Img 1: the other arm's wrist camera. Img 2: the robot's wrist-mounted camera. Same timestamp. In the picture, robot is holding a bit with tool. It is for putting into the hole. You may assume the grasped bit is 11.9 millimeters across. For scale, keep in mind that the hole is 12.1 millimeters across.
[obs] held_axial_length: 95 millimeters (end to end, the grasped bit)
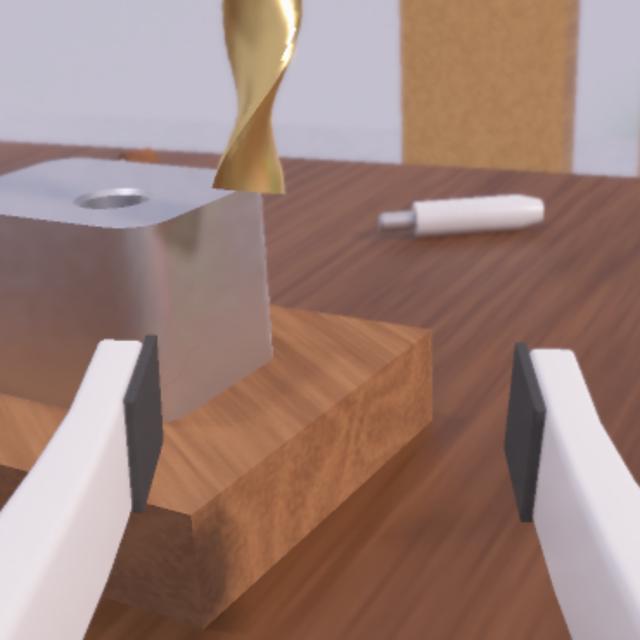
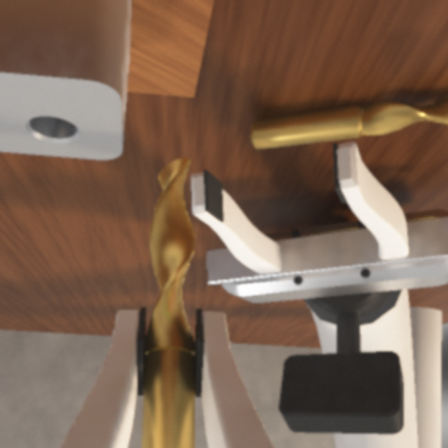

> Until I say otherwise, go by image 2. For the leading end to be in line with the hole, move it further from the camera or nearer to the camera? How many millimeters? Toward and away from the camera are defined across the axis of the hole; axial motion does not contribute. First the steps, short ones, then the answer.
Image 2: leading end at (174, 169), hole at (53, 130)
Image 1: leading end at (248, 190), hole at (113, 198)
Let g be the gap along the axis, d the offset away from image 2's camera, and s the offset to the right in image 2
s ≈ 32.1 mm
In image 2 it looks 4.7 mm out along the axis: 0.89 g + 0.44 d - 0.05 s = 4.7
In image 1 it looks 20.2 mm across the axis (right is positive): -0.7 d + 0.71 s = 20.2
Solving: g = 5.3 mm, d = 3.7 mm
So: 3.7 mm nearer
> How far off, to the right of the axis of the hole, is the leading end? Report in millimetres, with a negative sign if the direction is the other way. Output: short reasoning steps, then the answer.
Leading end at (174, 169), hole at (53, 130)
Gap along the axis ≈ 5.3 mm
Pushed straight in, it lands at (175, 150)
Its miss has a component of 123.4 px to the right
Scale that way ≈ 3.85 px/mm
Offset = 123.4 / 3.85 = 32.1 mm
So: 32.1
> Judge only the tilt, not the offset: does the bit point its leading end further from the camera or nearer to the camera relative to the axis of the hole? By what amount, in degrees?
14 degrees further
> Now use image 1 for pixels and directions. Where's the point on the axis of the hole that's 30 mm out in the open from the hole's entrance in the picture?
(90, 12)
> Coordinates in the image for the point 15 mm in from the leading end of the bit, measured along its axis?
(256, 88)
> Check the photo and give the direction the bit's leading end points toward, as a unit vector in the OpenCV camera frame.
[-0.09, 0.97, 0.24]
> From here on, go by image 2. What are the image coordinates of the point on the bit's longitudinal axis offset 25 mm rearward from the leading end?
(172, 251)
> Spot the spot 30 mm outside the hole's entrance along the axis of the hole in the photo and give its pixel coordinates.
(43, 243)
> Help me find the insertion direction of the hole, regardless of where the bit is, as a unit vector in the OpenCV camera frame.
[0.06, -0.99, 0.12]
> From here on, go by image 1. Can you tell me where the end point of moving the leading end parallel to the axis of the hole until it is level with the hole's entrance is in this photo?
(251, 224)
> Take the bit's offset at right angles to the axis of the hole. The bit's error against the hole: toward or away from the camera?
Toward
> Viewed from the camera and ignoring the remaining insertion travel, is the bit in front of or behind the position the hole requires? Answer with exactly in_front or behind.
in_front
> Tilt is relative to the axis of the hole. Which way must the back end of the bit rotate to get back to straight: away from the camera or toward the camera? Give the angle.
Toward the camera, 10°
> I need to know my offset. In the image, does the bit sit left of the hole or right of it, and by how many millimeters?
Right of it, 21.6 mm
